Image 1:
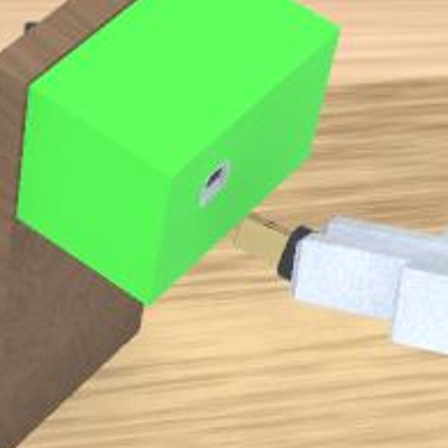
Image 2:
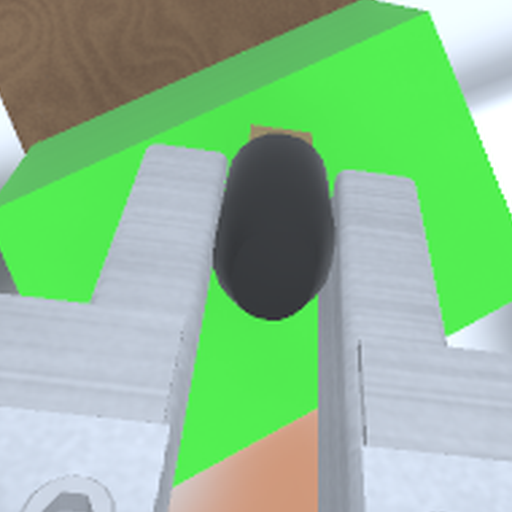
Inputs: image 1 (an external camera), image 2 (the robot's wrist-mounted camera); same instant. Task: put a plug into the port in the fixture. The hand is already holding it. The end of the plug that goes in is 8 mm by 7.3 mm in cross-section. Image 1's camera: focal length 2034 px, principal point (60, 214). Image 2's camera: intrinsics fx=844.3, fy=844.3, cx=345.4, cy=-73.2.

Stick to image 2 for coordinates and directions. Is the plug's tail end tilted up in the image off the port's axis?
No
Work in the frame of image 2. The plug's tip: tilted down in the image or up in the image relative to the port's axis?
Up
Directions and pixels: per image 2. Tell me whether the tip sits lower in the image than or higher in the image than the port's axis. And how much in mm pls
Higher, 14.1 mm
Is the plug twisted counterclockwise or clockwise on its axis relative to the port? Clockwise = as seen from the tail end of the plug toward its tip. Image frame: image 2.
Clockwise
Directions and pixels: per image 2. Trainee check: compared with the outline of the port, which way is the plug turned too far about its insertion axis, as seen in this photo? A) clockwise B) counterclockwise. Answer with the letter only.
A
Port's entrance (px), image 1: (215, 182)
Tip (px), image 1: (242, 228)
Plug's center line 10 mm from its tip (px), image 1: (281, 246)
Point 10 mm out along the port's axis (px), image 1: (251, 204)
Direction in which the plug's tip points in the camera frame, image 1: [-0.86, -0.41, 0.30]
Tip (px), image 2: (277, 155)
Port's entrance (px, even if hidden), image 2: (377, 242)
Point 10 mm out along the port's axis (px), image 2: (397, 267)
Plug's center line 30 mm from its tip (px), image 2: (274, 252)
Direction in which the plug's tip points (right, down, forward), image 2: [-0.07, -0.04, 1.00]
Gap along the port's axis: 5.1 mm
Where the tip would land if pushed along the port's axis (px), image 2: (272, 146)
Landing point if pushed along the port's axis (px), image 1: (225, 217)
